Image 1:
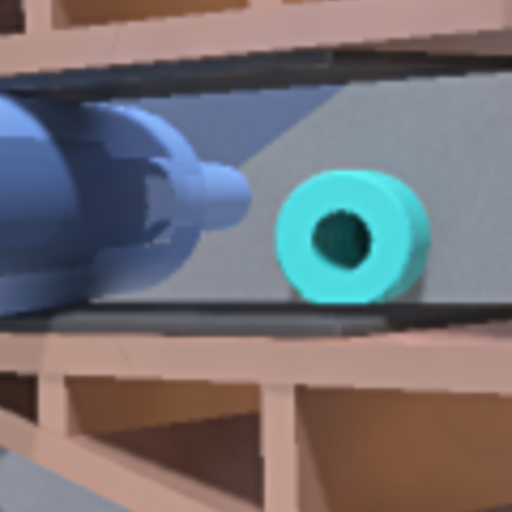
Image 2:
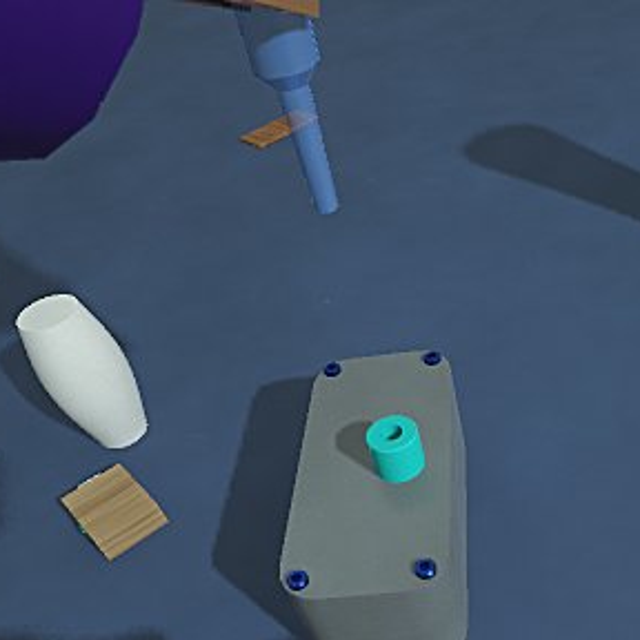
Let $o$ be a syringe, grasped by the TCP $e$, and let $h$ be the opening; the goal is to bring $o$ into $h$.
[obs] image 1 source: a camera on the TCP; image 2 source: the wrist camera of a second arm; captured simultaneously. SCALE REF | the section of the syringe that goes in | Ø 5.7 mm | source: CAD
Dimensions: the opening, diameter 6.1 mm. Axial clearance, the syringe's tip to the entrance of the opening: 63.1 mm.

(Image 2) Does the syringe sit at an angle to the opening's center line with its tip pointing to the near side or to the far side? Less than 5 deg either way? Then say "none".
none
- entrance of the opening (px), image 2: (391, 432)
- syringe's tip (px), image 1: (220, 197)
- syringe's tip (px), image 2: (326, 207)
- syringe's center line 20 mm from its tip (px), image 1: (138, 200)
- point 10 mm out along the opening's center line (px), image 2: (382, 402)

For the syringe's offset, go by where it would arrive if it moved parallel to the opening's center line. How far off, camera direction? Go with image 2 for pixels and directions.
6.4 mm too close to the camera.

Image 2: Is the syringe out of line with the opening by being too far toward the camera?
Yes
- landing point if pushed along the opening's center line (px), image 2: (394, 448)
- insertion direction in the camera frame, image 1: [0.23, -0.04, 0.97]
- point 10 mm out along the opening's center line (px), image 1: (319, 243)
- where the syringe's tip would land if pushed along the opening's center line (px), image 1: (385, 192)
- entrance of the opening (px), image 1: (341, 240)
